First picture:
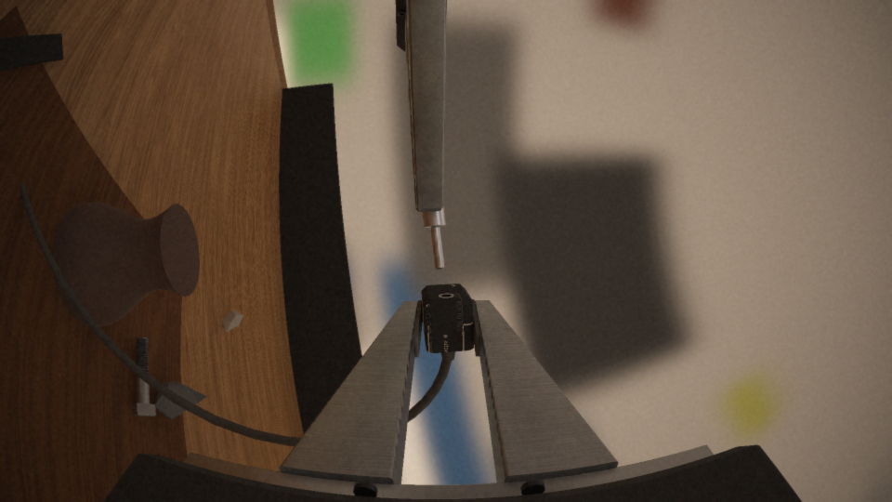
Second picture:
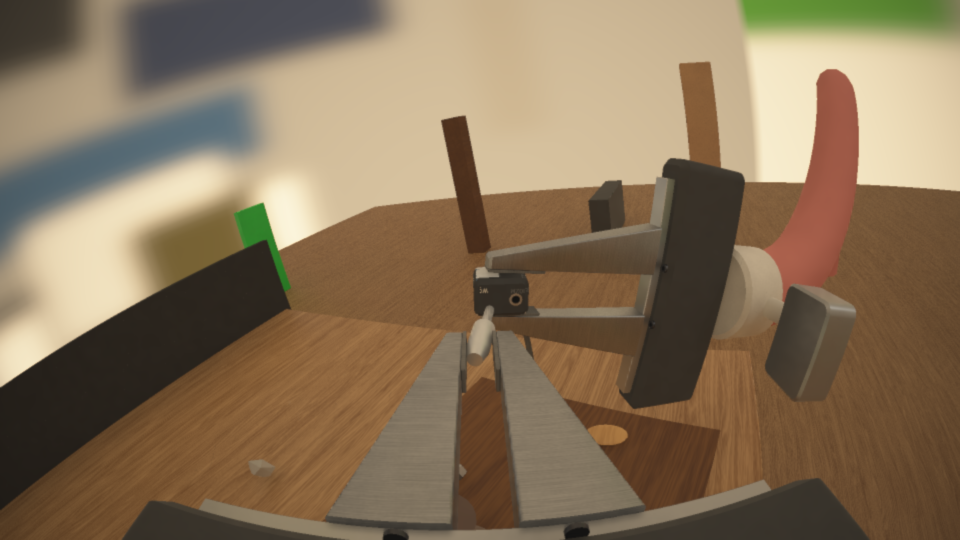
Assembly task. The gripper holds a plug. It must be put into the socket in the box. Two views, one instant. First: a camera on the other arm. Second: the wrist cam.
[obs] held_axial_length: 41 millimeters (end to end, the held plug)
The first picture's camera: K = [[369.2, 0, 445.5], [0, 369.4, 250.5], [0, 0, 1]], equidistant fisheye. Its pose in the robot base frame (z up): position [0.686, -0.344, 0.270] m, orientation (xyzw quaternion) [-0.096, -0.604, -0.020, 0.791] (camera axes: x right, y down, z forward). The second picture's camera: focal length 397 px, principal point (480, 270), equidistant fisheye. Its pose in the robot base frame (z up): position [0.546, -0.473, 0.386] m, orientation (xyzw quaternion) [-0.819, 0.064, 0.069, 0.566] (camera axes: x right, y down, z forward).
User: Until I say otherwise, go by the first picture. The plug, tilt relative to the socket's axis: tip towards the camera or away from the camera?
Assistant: towards
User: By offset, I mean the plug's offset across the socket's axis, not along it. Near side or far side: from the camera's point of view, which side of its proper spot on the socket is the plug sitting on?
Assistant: Far side
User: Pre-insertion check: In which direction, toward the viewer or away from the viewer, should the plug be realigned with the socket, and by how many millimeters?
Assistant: Toward the viewer, 12.6 mm
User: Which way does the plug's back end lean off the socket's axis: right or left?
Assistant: left
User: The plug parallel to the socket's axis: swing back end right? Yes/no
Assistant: yes
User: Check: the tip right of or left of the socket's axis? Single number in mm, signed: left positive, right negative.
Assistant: 2.1
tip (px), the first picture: (440, 269)
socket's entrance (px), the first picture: (446, 295)
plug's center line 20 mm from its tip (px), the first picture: (434, 221)
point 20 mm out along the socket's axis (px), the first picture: (444, 244)
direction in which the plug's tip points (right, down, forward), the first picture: [0.12, 0.99, -0.01]
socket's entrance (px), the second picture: (515, 299)
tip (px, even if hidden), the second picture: (489, 308)
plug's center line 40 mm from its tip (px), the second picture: (475, 357)
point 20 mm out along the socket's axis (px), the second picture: (520, 316)
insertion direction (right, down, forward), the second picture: [-0.02, -0.30, 0.95]
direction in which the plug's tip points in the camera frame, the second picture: [0.16, -0.37, 0.92]
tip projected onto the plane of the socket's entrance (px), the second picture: (489, 302)
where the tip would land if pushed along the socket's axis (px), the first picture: (440, 287)
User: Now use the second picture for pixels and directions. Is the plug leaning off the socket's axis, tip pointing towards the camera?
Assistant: yes
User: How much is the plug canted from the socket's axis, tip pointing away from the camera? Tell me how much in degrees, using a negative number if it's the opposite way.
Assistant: -2
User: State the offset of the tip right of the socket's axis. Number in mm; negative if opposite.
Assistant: -12.7
